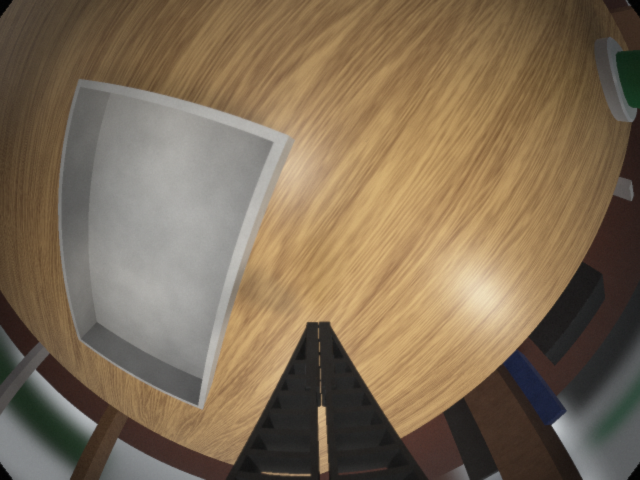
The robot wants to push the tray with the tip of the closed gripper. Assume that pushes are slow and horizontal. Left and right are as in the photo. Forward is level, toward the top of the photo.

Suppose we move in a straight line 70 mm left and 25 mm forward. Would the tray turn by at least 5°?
No

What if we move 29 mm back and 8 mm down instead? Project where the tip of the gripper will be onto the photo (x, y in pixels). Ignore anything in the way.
(318, 358)
